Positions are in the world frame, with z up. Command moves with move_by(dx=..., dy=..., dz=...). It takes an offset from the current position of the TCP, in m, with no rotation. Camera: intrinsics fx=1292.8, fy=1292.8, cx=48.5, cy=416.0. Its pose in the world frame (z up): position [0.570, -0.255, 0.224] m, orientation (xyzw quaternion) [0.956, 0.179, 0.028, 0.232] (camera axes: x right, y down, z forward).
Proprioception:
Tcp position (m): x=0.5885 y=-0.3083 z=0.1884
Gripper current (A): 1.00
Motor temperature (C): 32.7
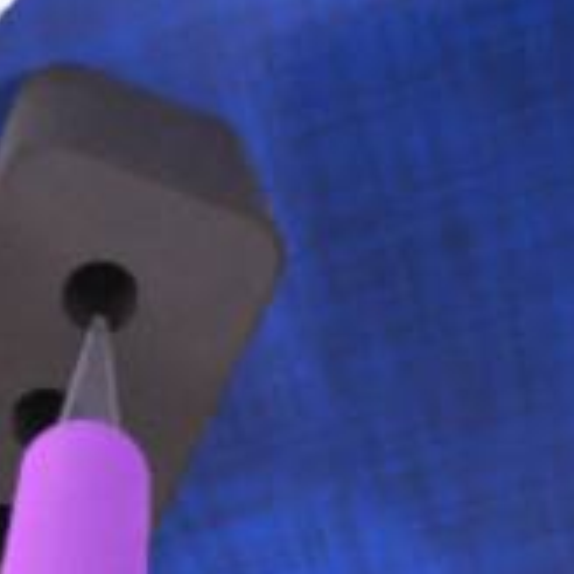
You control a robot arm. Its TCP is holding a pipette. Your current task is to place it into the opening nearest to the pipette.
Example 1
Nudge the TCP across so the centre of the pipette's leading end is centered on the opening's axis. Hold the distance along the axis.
move_by(dx=-0.0009, dy=0.0026, dz=0.0000)
